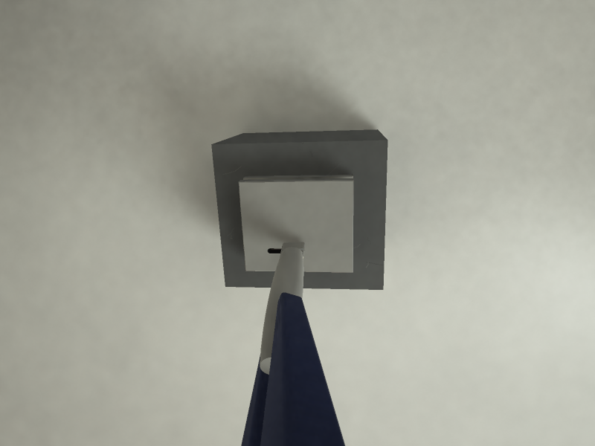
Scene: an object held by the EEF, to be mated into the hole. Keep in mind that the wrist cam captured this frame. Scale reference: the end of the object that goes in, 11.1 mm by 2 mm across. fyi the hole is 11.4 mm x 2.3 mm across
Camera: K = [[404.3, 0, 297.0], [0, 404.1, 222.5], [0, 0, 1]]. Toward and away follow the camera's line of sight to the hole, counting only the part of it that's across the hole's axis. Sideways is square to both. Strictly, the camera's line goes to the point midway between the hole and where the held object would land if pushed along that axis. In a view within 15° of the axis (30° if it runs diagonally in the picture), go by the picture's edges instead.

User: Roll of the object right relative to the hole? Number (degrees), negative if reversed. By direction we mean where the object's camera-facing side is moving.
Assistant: -3

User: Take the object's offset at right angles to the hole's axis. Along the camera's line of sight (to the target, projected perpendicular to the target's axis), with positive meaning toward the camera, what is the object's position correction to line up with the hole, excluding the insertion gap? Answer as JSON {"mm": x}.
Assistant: {"mm": -7.2}

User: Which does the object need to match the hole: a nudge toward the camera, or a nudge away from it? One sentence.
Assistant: It needs a nudge away from the camera.

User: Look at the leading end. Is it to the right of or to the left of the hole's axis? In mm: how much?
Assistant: Right, 5.4 mm

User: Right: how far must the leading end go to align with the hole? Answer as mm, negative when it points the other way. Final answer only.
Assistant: -5.4

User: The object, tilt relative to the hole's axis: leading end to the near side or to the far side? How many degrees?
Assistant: Near side, 8°

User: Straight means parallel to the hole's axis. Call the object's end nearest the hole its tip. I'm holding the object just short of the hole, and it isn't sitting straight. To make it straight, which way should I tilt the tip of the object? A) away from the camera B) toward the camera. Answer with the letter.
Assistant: A

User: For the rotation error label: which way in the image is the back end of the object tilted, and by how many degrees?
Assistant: Right, 6°

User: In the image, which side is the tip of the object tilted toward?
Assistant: Left

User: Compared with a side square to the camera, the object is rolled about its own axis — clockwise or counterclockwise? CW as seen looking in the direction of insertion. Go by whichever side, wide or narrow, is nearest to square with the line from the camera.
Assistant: Counterclockwise

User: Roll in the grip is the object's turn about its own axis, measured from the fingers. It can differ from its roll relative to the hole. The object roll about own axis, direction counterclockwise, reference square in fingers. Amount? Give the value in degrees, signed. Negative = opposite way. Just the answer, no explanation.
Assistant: 25

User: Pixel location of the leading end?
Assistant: (293, 243)

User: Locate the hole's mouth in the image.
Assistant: (279, 251)

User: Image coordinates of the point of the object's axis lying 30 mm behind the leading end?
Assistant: (288, 279)

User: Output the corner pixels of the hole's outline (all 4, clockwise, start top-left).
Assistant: (267, 248), (290, 248), (290, 253), (268, 253)

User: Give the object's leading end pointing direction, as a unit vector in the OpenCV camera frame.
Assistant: [0.07, -0.45, 0.89]

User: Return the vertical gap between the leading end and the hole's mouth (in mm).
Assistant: 2.0 mm

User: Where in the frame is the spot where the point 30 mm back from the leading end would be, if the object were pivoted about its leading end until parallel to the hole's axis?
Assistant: (284, 268)

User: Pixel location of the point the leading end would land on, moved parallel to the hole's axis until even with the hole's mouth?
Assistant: (294, 242)
